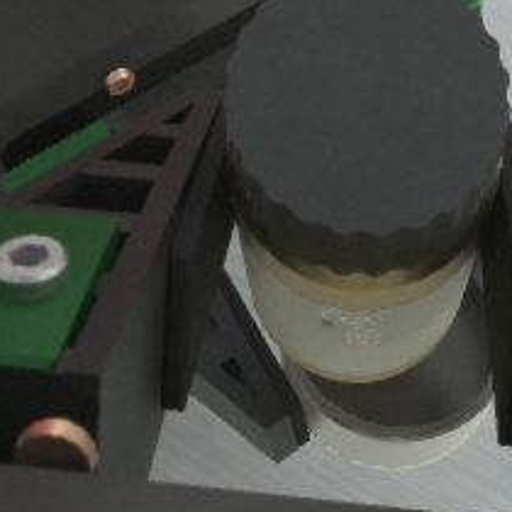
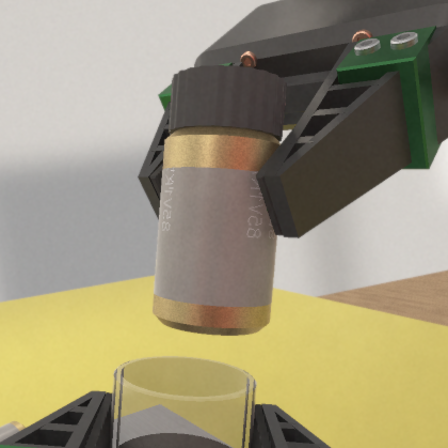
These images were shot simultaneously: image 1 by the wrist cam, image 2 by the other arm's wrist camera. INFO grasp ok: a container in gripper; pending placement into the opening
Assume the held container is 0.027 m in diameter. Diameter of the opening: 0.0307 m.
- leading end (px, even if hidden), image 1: (356, 267)
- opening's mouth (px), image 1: (398, 298)
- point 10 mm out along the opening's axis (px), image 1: (402, 277)
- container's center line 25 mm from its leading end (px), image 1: (360, 200)
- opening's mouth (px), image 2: (185, 374)
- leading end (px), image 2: (210, 323)
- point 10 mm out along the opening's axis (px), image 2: (188, 333)
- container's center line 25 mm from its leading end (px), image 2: (218, 215)
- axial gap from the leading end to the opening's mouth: 13.3 mm
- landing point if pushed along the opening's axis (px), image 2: (205, 380)
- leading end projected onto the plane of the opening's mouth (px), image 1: (353, 296)

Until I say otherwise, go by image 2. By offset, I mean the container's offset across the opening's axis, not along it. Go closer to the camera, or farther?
Farther.

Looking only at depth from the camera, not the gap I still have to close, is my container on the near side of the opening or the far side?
It's on the near side.
